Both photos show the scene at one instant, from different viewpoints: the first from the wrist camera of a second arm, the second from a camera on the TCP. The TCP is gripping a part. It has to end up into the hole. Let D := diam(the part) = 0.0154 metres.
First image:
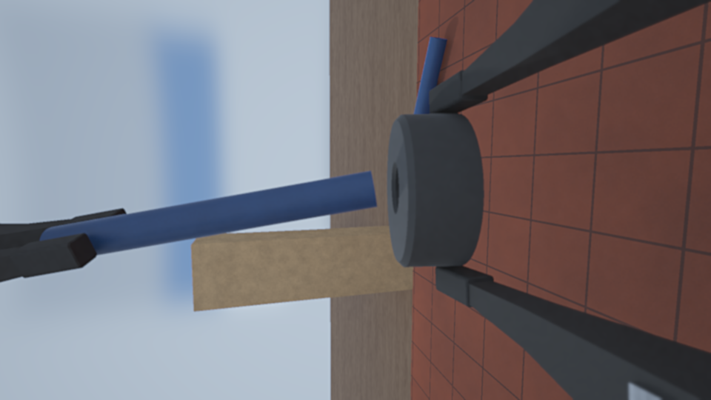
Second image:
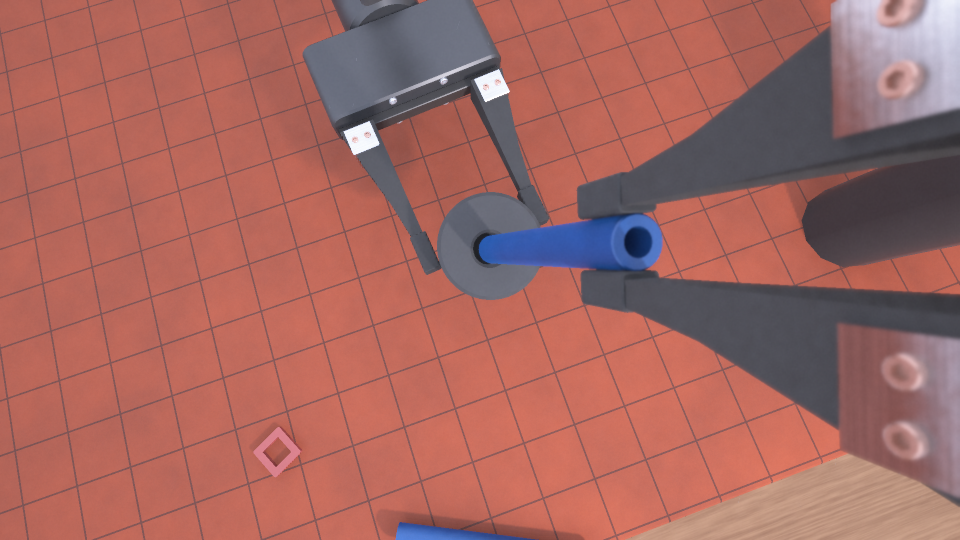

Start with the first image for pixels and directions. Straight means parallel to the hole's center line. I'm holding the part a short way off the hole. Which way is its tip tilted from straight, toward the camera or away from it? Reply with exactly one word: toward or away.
toward
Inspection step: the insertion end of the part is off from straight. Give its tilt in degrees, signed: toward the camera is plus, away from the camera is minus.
3°
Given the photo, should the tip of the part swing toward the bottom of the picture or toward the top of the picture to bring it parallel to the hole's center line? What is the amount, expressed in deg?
9 deg down
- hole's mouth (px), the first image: [395, 187]
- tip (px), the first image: [374, 188]
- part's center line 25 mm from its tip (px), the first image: [315, 199]
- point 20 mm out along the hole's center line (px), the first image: [347, 188]
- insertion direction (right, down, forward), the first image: [1.00, -0.02, 0.03]
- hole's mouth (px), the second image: [489, 248]
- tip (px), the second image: [492, 249]
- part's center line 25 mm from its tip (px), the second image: [506, 248]
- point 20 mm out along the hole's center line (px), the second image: [494, 248]
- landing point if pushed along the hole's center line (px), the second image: [490, 249]
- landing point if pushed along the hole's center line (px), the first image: [394, 188]
